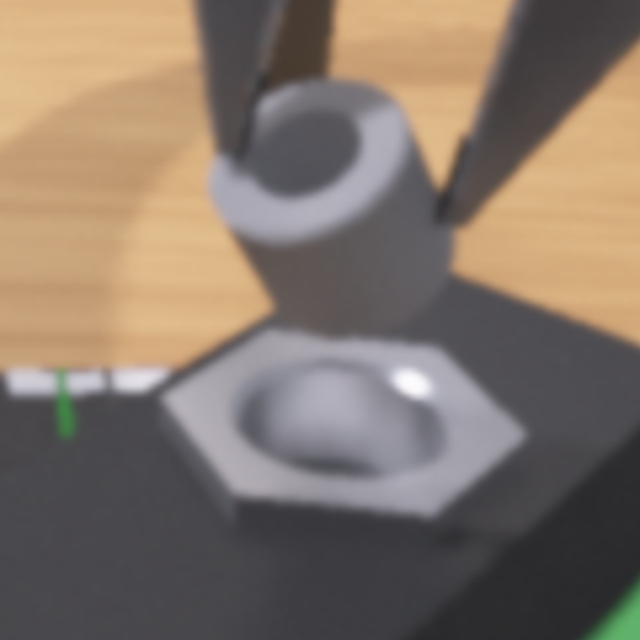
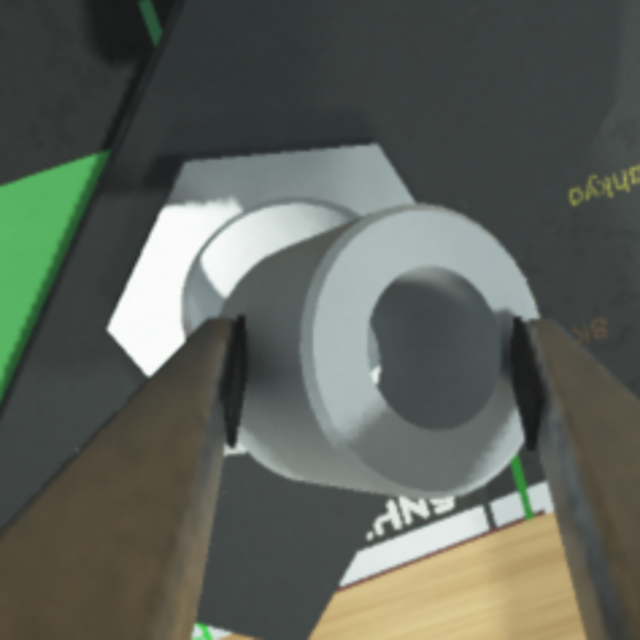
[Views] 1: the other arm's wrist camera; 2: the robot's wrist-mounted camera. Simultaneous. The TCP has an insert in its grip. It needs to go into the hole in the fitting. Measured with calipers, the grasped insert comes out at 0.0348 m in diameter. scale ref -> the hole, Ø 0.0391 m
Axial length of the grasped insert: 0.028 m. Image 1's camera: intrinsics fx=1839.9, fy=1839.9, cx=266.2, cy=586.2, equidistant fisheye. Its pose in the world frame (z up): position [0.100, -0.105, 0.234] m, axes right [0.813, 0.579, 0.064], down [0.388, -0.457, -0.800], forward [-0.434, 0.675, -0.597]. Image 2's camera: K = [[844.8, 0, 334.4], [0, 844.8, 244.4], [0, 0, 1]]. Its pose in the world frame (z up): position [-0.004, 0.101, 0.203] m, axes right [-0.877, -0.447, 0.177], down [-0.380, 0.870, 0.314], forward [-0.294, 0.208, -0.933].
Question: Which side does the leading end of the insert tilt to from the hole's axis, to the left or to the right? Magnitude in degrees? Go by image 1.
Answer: Right, 21.3°
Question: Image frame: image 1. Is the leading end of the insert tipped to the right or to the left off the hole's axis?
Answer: Right
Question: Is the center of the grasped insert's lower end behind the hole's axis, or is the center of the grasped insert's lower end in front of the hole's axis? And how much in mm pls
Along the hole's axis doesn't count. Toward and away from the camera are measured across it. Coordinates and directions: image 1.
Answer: In front, 6.6 mm
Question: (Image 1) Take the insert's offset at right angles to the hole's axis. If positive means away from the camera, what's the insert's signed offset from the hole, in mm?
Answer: -6.6 mm
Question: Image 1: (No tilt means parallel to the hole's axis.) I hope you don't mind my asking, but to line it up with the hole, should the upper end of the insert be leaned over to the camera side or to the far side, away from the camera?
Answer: Far side
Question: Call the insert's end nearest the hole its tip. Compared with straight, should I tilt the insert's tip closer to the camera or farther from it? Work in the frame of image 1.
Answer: Closer to the camera.
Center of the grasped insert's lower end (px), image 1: [360, 258]
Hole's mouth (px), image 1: [344, 415]
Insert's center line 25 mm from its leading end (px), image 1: [313, 166]
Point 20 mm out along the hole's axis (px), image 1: [353, 321]
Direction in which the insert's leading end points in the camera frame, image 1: [0.34, 0.46, 0.82]
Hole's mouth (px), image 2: [294, 306]
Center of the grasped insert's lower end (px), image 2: [323, 359]
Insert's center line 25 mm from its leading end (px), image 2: [420, 348]
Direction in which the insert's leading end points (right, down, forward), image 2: [-0.48, 0.17, 0.86]
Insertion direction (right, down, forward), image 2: [-0.18, -0.31, 0.93]
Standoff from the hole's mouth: 36.0 mm
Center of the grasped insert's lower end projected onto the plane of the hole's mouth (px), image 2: [291, 274]
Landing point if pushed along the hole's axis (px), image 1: [342, 434]
